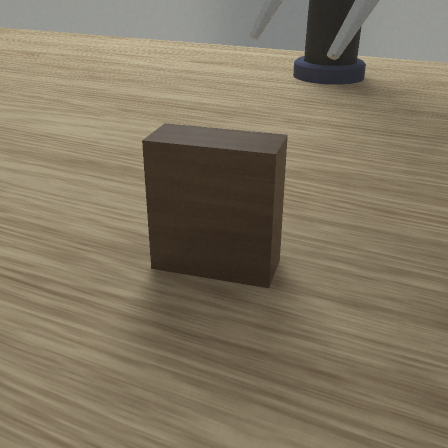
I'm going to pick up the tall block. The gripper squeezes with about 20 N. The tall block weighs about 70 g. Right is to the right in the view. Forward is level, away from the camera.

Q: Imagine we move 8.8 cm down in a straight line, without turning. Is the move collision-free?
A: Yes
